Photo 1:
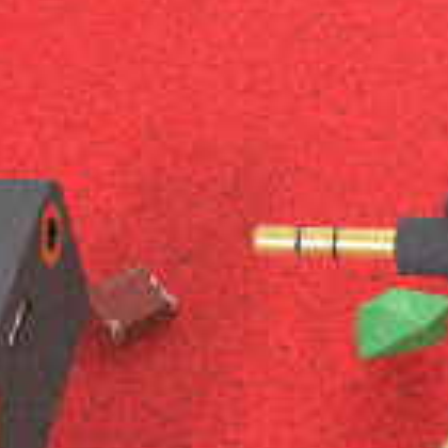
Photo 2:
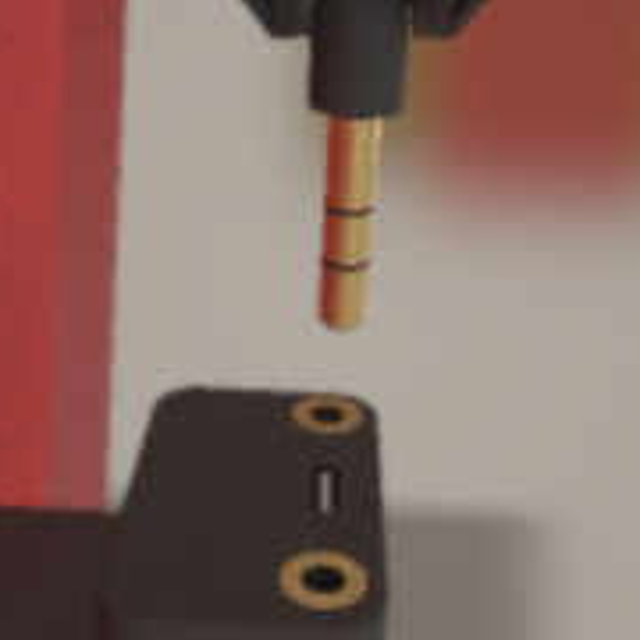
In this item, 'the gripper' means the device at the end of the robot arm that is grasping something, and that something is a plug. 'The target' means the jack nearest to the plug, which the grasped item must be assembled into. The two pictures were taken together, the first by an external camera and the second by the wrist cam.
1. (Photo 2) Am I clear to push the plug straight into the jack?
Yes. It's lined up and straight, so slide it straight in.
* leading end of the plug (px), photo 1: (254, 240)
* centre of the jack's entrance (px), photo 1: (51, 234)
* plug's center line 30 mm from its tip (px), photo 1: (400, 245)
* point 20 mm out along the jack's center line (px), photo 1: (145, 237)
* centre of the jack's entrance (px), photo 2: (323, 579)
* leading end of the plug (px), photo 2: (340, 323)
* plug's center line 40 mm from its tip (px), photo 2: (360, 26)
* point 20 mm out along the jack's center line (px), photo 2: (331, 466)
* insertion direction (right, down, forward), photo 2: [-0.06, 0.92, 0.39]
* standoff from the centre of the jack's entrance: 42.7 mm
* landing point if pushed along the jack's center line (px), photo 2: (323, 580)
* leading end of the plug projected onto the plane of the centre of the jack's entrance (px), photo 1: (51, 234)
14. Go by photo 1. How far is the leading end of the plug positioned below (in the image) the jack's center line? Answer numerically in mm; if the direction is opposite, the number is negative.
-0.1
